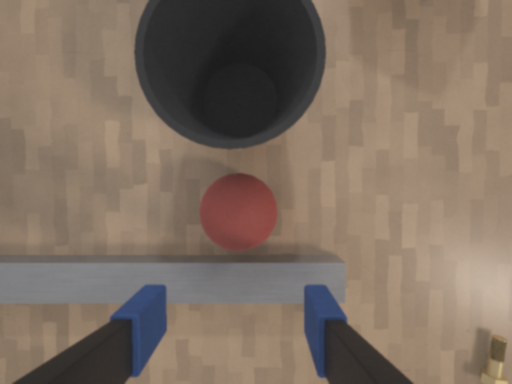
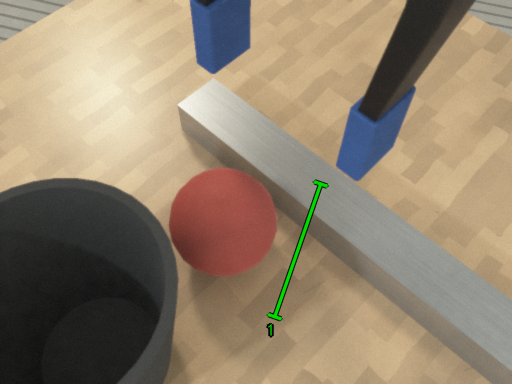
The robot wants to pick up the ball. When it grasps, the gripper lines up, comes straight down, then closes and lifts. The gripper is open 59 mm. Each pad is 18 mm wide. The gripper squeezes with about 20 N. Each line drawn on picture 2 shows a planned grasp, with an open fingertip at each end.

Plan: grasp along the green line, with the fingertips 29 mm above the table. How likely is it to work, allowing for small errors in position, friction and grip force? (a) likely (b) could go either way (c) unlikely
c

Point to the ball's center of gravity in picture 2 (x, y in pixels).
[223, 222]
